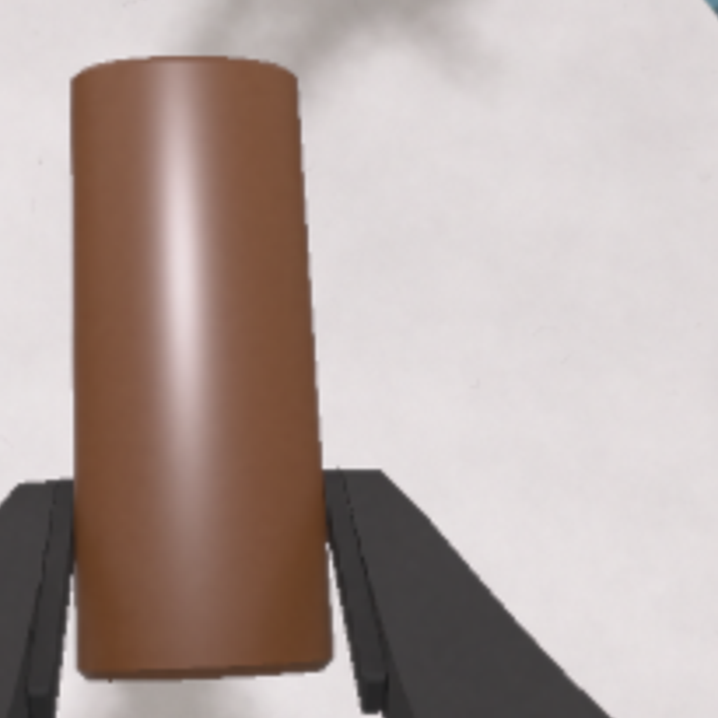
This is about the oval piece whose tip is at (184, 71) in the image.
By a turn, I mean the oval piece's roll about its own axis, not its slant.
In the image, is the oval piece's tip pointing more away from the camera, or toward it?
Away
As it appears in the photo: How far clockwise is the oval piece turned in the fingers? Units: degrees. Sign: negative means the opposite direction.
5
